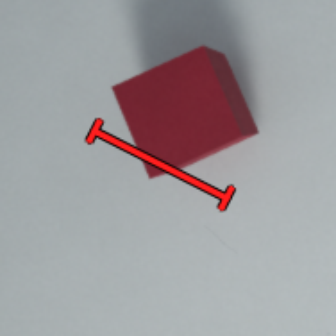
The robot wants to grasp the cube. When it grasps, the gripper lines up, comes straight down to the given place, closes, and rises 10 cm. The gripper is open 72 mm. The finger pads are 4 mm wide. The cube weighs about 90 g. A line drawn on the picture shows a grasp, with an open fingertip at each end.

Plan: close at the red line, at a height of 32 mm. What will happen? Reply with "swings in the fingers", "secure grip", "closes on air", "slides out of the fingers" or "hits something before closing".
slides out of the fingers
